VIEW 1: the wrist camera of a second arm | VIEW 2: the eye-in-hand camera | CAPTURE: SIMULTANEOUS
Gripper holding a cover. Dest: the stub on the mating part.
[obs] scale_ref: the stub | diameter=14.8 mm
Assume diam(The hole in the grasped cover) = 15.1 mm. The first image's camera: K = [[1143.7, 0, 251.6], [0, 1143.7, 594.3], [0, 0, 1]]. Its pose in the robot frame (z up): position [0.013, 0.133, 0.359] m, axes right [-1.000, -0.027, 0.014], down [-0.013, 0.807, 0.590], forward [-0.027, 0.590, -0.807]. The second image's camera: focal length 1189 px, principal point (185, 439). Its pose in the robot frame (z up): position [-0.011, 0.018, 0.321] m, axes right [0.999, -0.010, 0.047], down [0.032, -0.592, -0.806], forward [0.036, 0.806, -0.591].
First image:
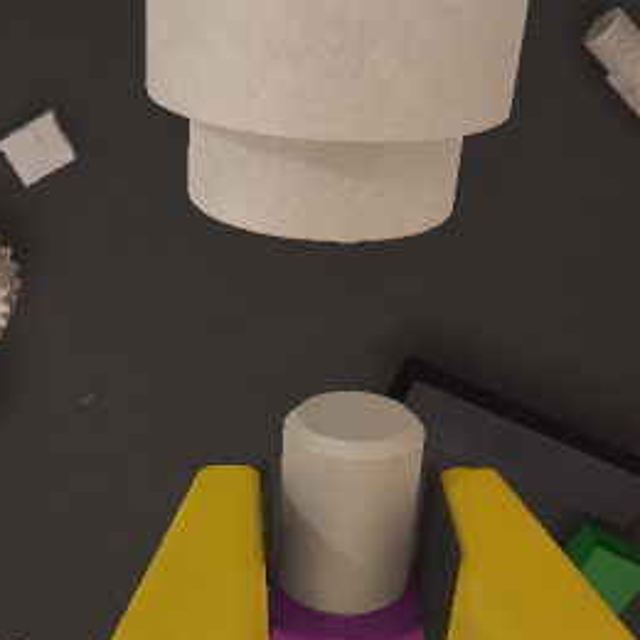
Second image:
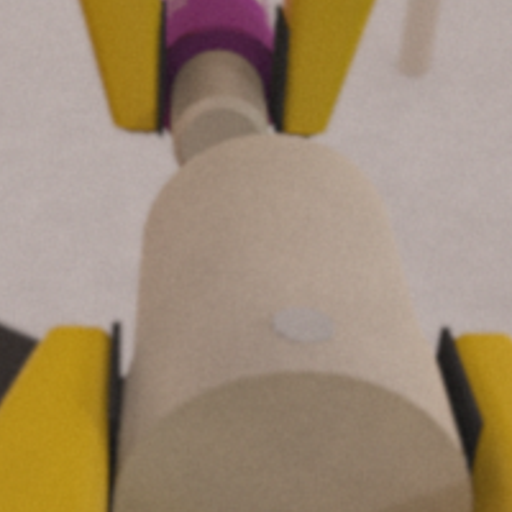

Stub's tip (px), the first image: (355, 415)
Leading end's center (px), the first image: (320, 199)
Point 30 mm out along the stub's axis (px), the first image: (381, 110)
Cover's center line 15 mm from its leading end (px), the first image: (333, 23)
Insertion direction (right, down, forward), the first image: [-0.03, 0.82, 0.57]
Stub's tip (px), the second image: (221, 146)
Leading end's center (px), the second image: (262, 220)
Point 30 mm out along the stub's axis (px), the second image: (229, 243)
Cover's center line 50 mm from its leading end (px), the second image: (283, 442)
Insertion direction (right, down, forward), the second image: [-0.01, -0.61, 0.79]
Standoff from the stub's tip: 21.9 mm
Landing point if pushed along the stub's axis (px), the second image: (254, 152)
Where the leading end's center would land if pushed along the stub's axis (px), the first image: (307, 412)

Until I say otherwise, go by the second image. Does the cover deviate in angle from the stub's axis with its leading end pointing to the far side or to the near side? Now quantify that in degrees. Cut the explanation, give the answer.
Far side, 1°

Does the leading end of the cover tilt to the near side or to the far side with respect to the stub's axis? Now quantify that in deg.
Far side, 1°

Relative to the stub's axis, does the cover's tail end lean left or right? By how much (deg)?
Left, 1°

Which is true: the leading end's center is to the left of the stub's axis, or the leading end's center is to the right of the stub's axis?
Right

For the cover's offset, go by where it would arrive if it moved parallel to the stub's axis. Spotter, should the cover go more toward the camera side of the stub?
Yes
